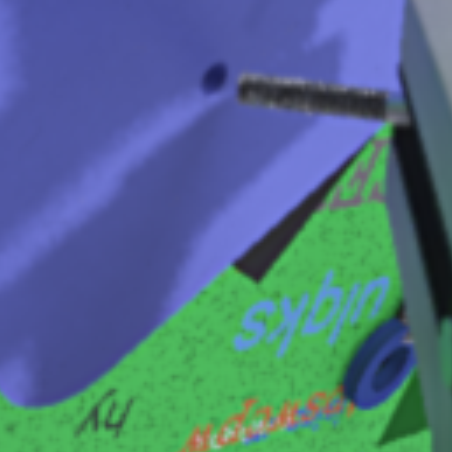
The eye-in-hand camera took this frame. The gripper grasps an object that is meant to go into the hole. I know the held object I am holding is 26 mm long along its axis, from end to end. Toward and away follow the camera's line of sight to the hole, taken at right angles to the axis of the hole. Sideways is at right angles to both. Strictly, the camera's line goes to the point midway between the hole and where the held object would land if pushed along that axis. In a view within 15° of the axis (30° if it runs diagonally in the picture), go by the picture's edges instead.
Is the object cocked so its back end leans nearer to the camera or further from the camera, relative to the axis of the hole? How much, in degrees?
Further, 8°

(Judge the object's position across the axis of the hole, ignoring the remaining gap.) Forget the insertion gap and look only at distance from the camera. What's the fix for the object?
Move it toward the camera.

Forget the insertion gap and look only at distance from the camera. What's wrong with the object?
Too far from the camera.
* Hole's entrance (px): x=214, y=79
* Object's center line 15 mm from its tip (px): x=401, y=108
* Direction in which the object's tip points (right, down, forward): [-0.87, -0.11, 0.48]
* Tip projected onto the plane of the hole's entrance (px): x=224, y=77
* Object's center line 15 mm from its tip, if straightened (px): x=365, y=171
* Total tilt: 26°
